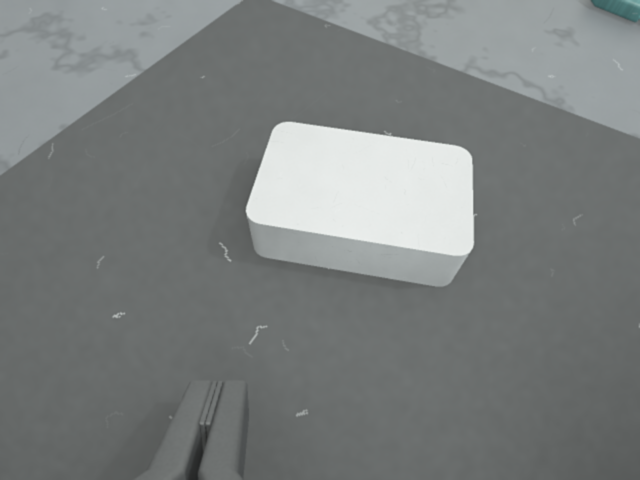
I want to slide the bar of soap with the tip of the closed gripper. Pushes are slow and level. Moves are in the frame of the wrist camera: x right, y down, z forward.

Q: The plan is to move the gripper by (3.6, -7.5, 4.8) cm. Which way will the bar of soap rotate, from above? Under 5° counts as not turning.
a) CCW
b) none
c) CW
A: c

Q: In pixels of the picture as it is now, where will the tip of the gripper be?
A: (337, 170)
